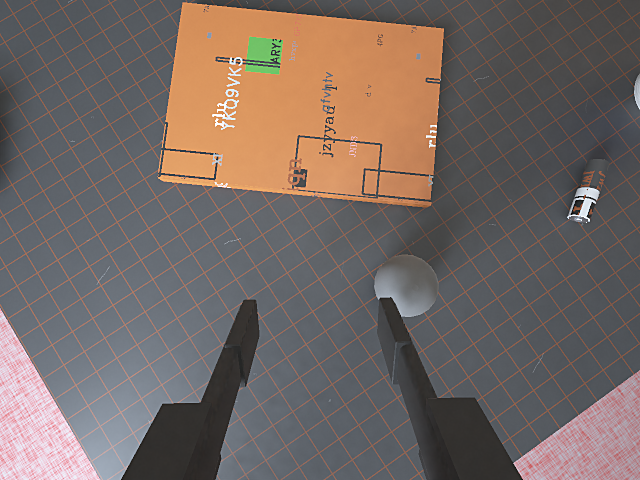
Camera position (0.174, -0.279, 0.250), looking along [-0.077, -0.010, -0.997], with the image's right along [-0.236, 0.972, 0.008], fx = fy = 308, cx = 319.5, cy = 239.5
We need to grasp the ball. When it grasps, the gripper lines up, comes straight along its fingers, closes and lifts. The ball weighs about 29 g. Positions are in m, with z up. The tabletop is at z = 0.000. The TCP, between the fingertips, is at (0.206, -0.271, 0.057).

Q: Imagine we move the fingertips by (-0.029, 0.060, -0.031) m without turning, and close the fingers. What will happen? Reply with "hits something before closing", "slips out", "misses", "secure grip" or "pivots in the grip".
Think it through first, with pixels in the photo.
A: Open fingertips: (357, 291) and (459, 289)
Their height above the table: 0.026 m
Way in: clear.
The fingers overlap it by 0.018 m from their tips.
Width at the pads: 0.042 m
Once gripped, the pads press on it about 10° from head-on.
Weight: about 29 g
Center of mass: (405, 285)
The pads can hold that.
Answer: secure grip
